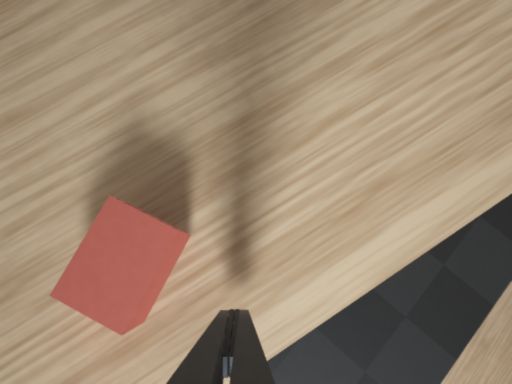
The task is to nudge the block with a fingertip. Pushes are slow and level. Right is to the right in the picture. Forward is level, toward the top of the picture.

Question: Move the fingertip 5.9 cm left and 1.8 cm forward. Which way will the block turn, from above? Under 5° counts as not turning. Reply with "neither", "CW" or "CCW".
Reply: CW

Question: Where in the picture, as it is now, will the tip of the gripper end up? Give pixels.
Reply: (117, 279)

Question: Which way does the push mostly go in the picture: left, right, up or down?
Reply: left

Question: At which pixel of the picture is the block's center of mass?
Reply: (127, 262)
